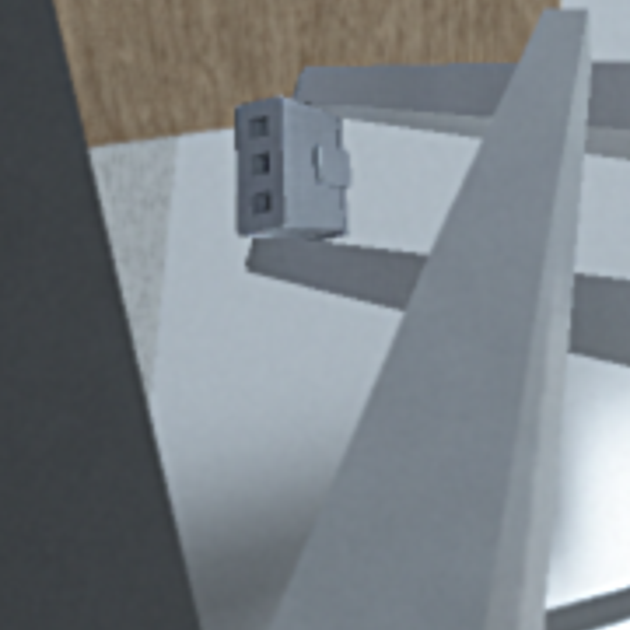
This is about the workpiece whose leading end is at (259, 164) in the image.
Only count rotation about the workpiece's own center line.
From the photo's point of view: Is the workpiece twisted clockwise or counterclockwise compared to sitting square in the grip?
Counterclockwise
